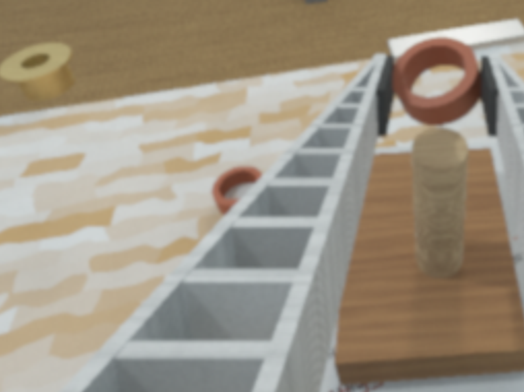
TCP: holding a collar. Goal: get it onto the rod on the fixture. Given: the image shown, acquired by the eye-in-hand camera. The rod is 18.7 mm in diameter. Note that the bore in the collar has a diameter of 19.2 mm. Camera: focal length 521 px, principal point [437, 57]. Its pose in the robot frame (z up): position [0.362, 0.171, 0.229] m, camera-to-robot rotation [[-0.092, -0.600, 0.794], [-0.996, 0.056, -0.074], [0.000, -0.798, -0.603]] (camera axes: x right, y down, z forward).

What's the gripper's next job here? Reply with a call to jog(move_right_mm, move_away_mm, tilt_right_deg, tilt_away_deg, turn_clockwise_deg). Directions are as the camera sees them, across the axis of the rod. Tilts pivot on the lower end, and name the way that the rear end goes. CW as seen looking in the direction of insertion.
jog(-0.4, -4.1, 13, 13, 0)
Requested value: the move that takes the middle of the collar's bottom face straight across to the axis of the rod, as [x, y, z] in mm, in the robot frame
[-4.0, 0.8, 0.0]
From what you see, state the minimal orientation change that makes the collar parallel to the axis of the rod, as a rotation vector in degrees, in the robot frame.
[14, 11, 0]
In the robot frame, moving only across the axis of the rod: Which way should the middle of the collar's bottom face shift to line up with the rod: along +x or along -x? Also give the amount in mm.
4.0 mm -x
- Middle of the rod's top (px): [439, 147]
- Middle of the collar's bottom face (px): [441, 90]
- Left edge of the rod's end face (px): [411, 147]
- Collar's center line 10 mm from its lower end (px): [433, 70]
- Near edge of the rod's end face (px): [439, 169]
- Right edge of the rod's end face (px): [468, 147]
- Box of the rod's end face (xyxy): [411, 127, 468, 169]
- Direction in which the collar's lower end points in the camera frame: [0.22, 0.63, 0.75]
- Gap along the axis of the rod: 21.2 mm
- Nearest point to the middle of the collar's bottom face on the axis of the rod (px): [440, 99]
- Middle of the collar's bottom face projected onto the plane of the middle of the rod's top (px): [441, 138]
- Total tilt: 18°
